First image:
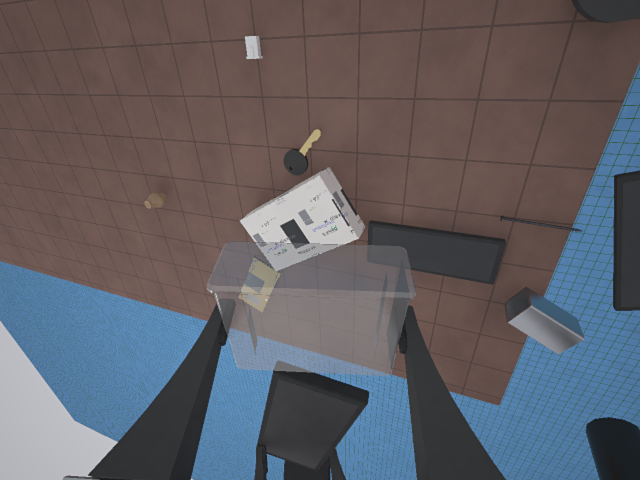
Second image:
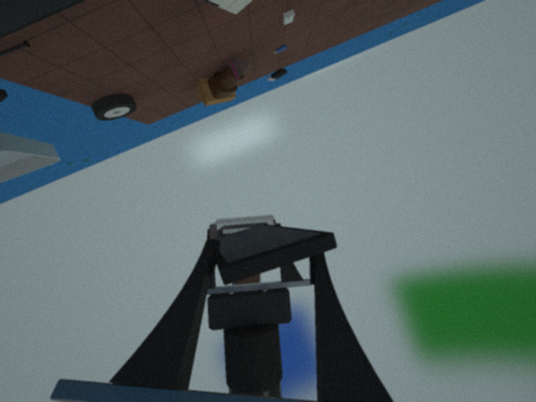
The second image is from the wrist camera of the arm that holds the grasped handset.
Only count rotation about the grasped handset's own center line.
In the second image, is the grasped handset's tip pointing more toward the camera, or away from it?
away

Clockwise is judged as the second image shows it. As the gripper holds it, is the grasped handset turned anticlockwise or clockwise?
anticlockwise

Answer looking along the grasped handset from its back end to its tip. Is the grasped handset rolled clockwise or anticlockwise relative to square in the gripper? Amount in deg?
anticlockwise, 18 degrees
